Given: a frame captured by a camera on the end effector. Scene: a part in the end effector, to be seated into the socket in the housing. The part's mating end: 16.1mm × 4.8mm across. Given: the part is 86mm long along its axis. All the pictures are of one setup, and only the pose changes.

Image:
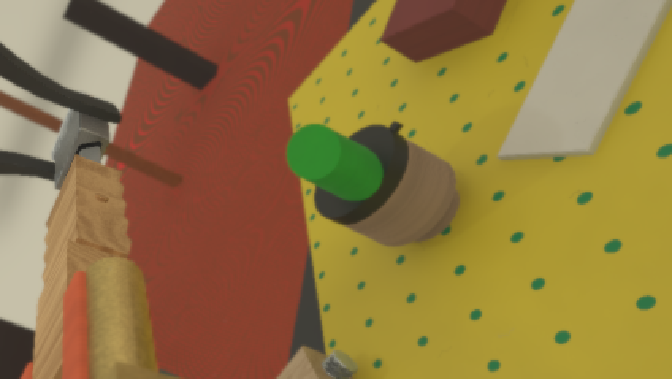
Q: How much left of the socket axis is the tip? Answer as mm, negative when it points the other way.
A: 0.0

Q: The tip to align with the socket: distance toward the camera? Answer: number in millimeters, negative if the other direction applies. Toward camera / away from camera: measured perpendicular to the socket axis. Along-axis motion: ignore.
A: 0.0

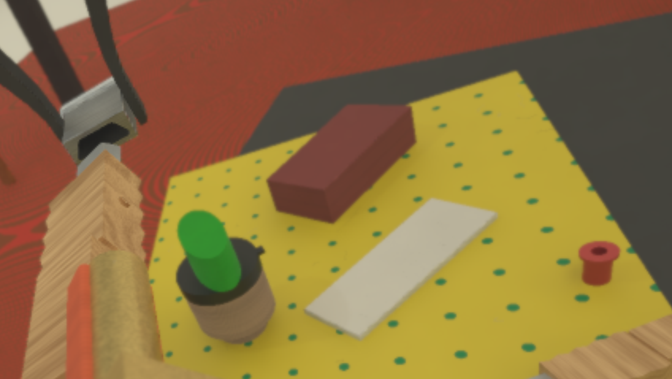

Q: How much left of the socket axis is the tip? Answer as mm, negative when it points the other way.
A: +1.4

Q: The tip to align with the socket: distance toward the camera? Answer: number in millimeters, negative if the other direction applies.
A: +1.8

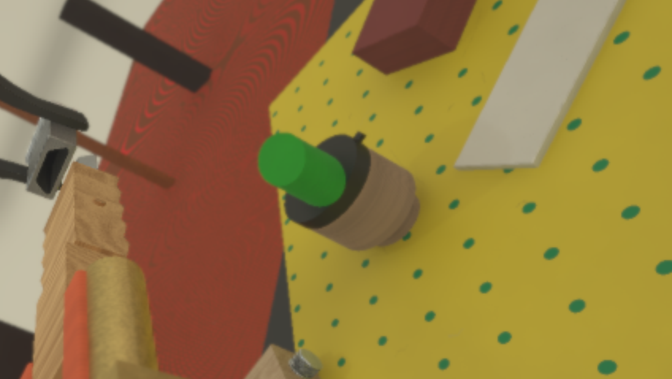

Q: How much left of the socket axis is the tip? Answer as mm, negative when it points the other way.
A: -8.5

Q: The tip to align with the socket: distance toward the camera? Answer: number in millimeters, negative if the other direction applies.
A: -4.8

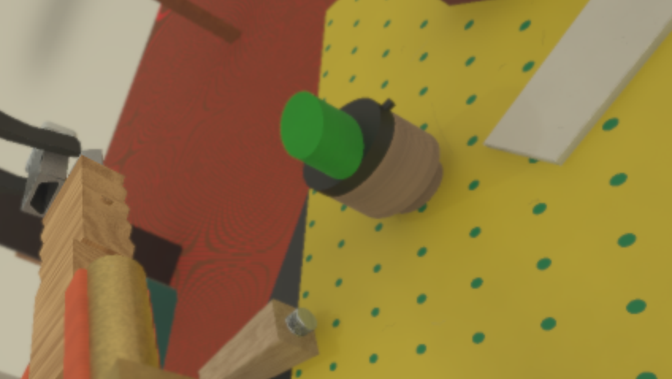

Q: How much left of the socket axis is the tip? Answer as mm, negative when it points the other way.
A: -10.7

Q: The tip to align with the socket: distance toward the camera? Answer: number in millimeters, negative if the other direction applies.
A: -26.2
